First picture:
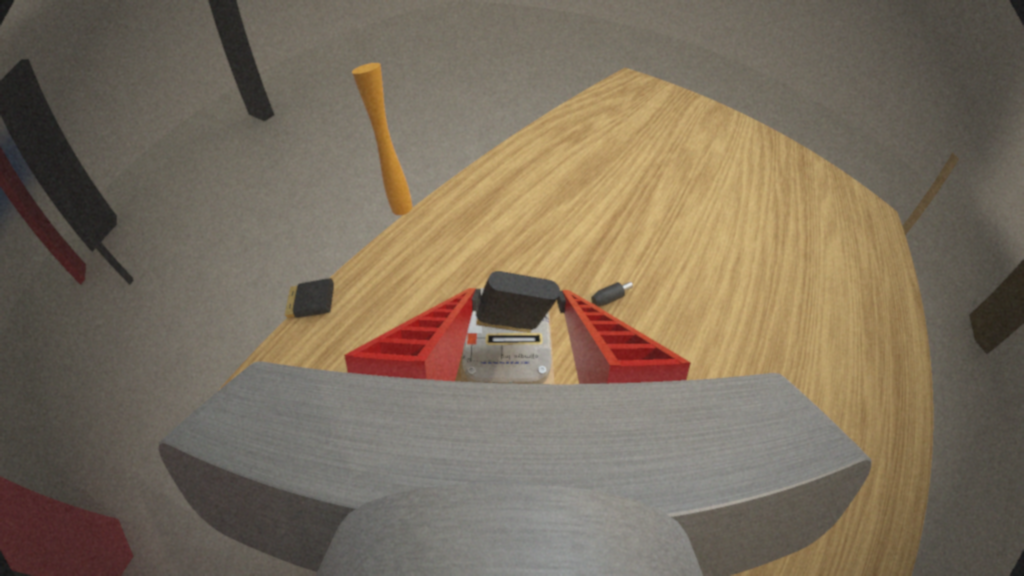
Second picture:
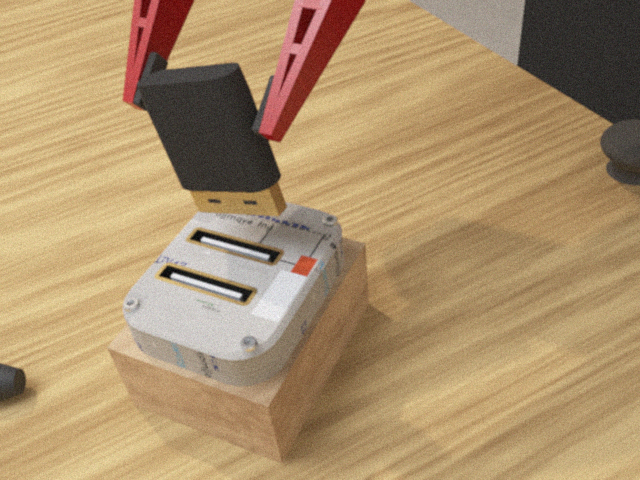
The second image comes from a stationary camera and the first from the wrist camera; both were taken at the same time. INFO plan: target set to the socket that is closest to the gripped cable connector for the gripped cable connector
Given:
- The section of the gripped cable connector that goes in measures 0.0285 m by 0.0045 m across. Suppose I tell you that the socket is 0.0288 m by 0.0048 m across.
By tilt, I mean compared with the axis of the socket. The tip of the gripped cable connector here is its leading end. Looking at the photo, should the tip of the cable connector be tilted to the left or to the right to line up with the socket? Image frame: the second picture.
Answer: To the left.

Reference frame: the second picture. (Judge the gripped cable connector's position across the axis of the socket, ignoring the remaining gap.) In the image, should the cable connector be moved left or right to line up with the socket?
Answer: Left

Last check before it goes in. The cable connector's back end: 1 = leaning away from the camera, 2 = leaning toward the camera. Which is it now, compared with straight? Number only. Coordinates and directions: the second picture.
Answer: 1

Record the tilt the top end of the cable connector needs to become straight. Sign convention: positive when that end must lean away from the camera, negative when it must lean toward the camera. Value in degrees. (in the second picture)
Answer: -12°

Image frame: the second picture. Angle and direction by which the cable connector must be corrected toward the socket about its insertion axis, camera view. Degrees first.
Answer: 2° counterclockwise

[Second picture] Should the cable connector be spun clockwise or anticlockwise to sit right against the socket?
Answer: anticlockwise

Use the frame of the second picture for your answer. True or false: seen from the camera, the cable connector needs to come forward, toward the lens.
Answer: False
